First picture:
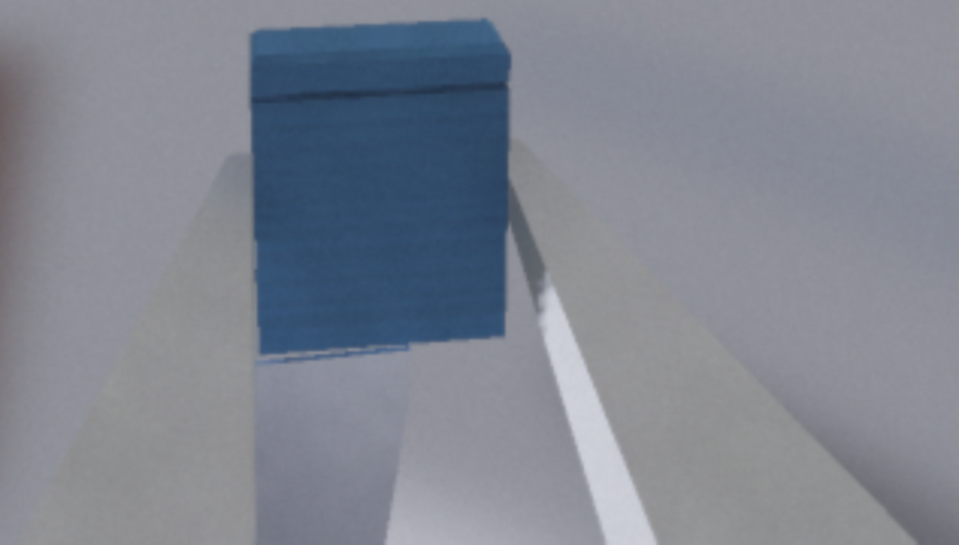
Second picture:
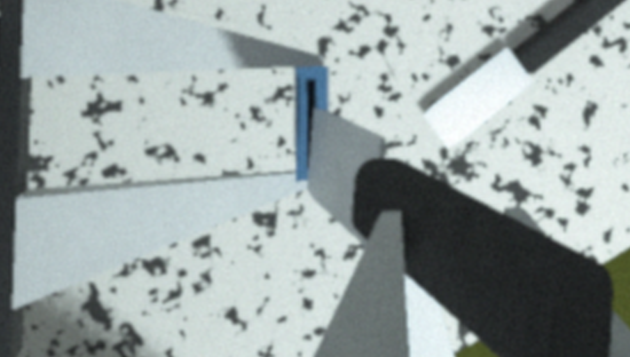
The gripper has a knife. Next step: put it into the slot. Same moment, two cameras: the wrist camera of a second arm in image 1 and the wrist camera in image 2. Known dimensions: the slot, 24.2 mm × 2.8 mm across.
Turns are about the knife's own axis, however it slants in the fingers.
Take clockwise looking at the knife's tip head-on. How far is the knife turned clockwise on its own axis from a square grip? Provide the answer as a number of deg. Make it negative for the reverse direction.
-6
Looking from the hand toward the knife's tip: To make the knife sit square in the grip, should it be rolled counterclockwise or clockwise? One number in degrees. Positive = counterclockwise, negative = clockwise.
6
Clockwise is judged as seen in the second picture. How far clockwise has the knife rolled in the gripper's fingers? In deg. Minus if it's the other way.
6
